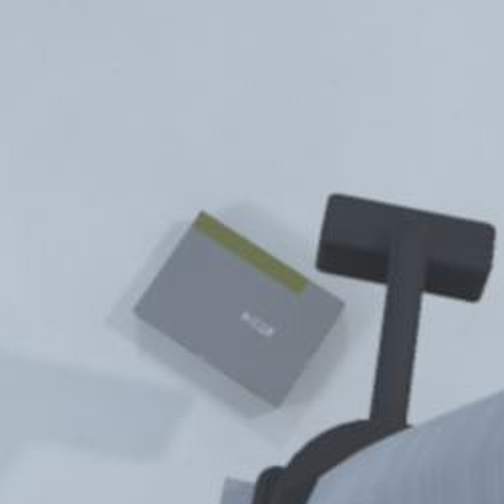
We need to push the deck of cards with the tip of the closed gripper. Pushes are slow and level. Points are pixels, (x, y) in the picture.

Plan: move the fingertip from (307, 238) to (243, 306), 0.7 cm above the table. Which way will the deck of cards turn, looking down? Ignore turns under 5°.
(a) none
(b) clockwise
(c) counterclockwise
a
